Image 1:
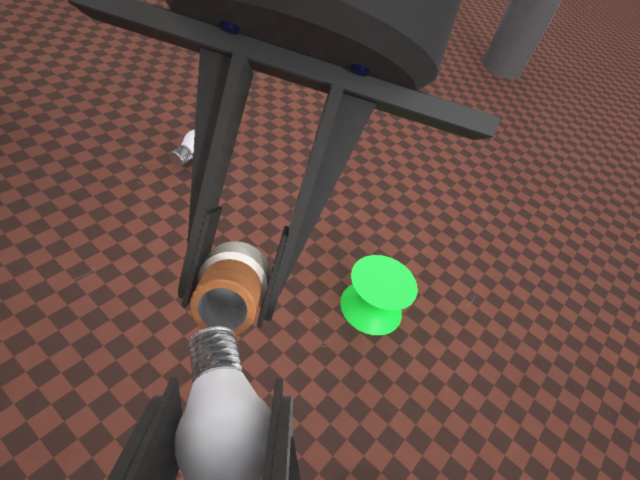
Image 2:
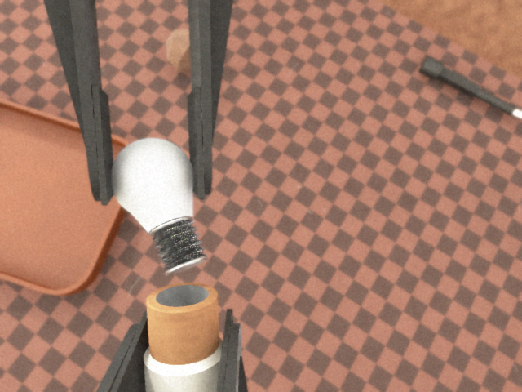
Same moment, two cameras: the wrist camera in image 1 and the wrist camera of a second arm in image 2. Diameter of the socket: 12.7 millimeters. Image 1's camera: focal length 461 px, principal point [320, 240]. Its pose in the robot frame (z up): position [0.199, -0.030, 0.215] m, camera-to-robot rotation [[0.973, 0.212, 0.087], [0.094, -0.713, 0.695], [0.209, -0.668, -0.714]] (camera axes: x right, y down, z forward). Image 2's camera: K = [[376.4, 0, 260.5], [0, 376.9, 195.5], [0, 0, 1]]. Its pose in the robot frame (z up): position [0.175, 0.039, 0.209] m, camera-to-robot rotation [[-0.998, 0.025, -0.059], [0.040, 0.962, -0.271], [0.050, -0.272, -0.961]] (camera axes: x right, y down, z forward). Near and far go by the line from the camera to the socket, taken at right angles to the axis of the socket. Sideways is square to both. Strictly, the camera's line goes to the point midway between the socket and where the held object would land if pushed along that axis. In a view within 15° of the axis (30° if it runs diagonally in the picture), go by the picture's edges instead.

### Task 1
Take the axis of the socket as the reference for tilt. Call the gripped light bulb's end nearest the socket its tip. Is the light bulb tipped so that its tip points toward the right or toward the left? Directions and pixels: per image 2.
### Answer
Its tip points toward the right.
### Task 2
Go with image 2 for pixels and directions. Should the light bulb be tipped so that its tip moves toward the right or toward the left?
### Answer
Its tip should move toward the left.
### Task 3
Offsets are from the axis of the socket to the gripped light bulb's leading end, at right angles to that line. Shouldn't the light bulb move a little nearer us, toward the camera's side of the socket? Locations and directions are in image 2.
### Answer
Yes
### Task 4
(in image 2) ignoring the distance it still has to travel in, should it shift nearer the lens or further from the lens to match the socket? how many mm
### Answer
nearer the lens, 6 mm
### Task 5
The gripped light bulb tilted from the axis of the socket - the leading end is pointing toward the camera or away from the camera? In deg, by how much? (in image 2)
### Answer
Toward, 24°
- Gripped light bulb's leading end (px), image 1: [212, 339]
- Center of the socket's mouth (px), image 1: [222, 309]
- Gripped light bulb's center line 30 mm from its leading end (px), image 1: [230, 460]
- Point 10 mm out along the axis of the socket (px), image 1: [214, 331]
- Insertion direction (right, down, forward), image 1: [0.00, -0.37, 0.93]
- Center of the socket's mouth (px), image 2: [182, 295]
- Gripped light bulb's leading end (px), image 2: [187, 267]
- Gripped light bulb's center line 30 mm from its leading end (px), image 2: [147, 163]
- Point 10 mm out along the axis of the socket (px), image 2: [180, 255]
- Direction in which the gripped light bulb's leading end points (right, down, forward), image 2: [0.39, 0.90, -0.18]
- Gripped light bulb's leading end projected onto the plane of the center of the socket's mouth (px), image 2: [188, 285]
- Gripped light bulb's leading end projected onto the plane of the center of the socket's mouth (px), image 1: [216, 328]
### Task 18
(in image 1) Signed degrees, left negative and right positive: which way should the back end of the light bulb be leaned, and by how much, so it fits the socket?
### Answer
-24°
